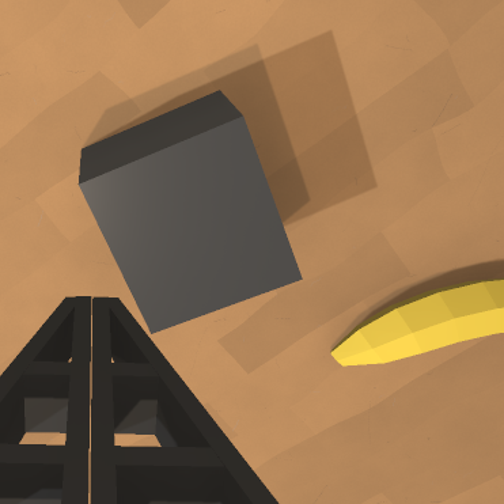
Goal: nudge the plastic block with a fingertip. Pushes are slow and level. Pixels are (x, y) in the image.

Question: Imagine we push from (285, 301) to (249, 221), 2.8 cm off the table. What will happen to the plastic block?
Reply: It slides, and turns counterclockwise by about 20° (seen from above).
